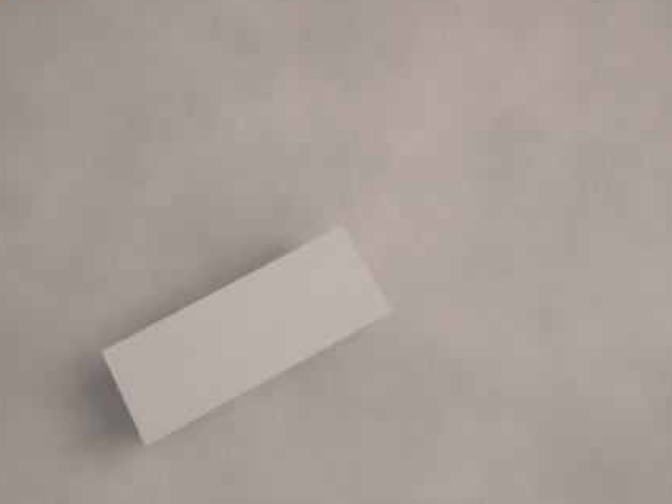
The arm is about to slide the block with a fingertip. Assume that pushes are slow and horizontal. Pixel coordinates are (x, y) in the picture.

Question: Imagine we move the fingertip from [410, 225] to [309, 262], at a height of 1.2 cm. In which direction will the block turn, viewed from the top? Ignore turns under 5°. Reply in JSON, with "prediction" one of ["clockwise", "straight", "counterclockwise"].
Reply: {"prediction": "counterclockwise"}
